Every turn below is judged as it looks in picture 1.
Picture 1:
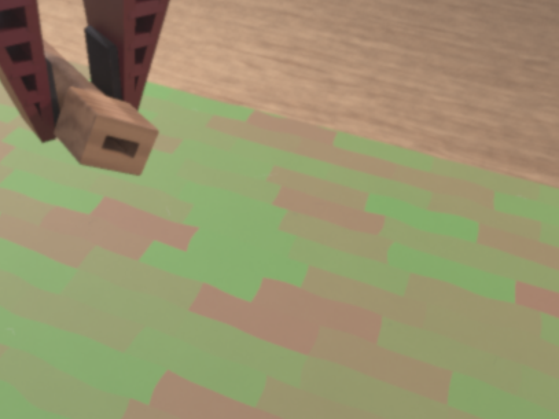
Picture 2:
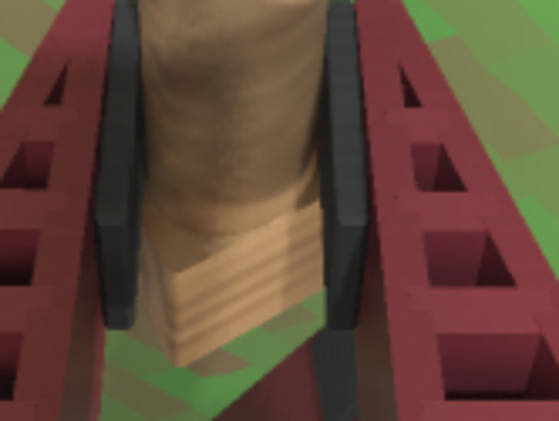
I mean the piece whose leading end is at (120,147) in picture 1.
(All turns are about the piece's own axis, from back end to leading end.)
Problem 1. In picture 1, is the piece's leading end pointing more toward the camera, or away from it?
Toward
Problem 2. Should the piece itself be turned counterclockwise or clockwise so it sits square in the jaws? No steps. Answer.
Counterclockwise
